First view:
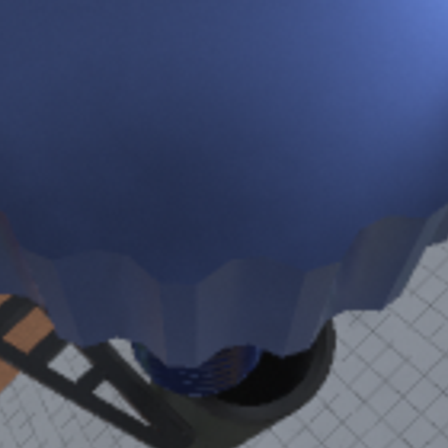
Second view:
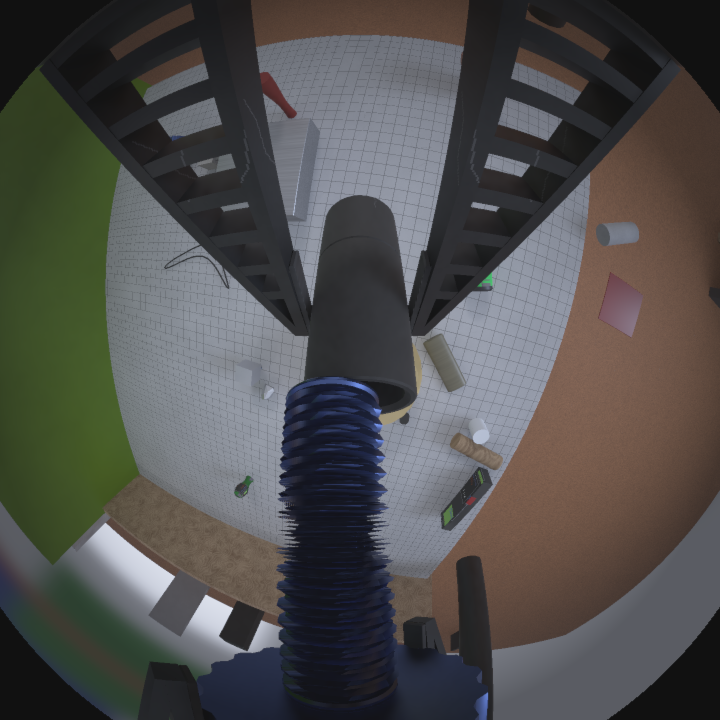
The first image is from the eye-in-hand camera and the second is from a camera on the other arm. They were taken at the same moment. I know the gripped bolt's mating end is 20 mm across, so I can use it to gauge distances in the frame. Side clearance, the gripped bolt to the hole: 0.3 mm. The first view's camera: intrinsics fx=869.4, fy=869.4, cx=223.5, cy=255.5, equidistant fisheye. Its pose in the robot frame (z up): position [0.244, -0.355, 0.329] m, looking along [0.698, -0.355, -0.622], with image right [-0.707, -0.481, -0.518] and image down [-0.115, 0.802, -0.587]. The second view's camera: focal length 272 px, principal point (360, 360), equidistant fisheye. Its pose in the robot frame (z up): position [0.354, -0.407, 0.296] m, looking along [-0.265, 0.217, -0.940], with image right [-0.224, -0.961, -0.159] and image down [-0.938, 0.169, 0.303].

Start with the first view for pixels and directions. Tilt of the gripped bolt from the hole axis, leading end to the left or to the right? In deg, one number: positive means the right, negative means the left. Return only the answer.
+5
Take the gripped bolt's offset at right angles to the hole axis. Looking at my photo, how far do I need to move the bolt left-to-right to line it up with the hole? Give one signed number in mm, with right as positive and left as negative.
+7.8 mm
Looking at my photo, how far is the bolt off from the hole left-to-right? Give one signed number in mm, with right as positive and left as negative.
-7.8 mm
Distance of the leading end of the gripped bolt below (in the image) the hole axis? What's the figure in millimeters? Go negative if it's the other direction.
+0.2
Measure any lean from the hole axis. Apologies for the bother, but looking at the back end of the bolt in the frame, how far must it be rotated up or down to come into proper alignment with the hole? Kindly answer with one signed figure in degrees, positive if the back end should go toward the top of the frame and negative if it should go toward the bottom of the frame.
-8°
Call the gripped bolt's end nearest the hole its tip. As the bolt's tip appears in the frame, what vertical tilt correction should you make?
Tip tilted up
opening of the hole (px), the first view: (249, 335)
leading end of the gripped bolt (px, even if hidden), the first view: (197, 333)
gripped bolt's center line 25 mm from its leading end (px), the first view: (197, 259)
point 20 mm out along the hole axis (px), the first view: (272, 302)
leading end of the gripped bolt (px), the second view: (332, 400)
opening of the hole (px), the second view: (360, 401)
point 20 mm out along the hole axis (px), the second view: (360, 489)
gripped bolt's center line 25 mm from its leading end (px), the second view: (333, 523)
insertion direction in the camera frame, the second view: [0.00, -0.89, 0.46]
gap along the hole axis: 1.7 mm
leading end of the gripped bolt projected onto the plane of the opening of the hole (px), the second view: (332, 392)
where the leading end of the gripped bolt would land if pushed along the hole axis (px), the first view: (196, 335)
